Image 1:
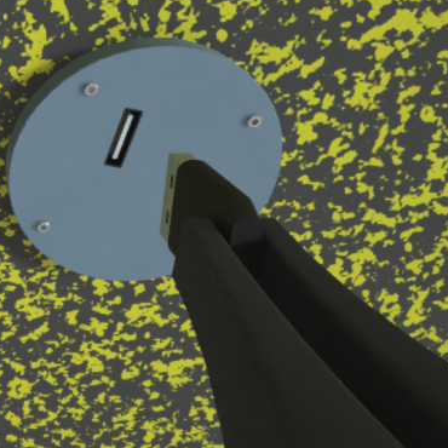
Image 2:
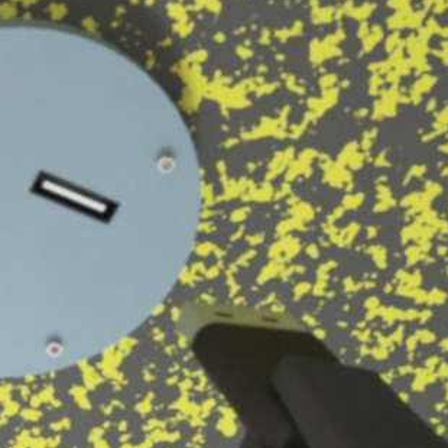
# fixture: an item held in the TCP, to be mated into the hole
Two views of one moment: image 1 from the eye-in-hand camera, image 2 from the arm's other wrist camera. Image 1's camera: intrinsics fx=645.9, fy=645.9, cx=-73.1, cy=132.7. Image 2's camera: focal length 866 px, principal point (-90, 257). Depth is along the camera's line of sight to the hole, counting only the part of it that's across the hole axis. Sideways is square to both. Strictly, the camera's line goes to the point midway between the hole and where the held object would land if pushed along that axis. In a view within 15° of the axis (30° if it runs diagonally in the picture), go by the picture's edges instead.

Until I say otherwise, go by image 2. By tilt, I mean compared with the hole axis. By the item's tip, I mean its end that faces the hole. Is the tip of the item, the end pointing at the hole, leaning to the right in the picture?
No
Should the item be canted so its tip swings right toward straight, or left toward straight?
Right
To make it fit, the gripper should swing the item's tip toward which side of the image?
Right
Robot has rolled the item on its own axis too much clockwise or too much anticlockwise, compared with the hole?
anticlockwise
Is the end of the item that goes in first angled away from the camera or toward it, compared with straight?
toward
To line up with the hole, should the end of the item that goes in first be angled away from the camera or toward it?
away
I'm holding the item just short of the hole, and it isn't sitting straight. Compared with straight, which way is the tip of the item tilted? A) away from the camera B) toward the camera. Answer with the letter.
B
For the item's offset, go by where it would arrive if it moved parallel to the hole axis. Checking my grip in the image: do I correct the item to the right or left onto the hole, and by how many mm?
Left, 16.9 mm
